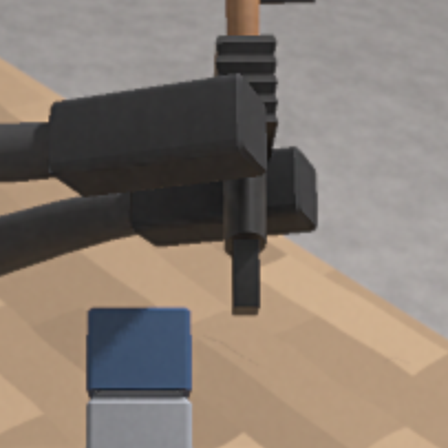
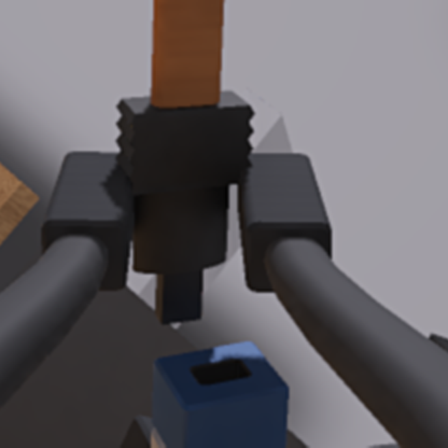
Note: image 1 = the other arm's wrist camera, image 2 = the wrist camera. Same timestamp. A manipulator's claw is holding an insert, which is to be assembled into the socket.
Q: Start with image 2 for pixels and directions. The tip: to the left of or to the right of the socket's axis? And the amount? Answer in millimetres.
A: 5.3 mm left

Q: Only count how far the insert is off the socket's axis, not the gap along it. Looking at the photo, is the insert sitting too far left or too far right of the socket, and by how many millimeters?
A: Too far left, 5.3 mm

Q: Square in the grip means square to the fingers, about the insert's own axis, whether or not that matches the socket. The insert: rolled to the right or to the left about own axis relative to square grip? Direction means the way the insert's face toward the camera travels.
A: Right

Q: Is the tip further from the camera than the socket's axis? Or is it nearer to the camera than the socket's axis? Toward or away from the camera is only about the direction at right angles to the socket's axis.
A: Further
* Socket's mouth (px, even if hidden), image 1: [139, 318]
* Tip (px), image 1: [245, 311]
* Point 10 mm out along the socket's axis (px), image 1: [139, 224]
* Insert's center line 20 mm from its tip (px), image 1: [243, 130]
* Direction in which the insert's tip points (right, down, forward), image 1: [-0.01, 0.98, -0.22]
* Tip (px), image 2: [178, 317]
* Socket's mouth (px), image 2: [220, 371]
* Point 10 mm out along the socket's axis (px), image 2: [224, 291]
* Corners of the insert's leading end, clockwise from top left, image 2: [154, 314], [194, 308], [202, 319], [161, 325]
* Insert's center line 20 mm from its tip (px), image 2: [183, 164]
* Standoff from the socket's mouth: 0.8 mm
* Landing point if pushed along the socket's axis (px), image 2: [177, 323]
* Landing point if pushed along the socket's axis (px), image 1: [246, 319]

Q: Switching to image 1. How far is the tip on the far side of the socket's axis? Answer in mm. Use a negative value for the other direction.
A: 1.4

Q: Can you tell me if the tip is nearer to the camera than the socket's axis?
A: No
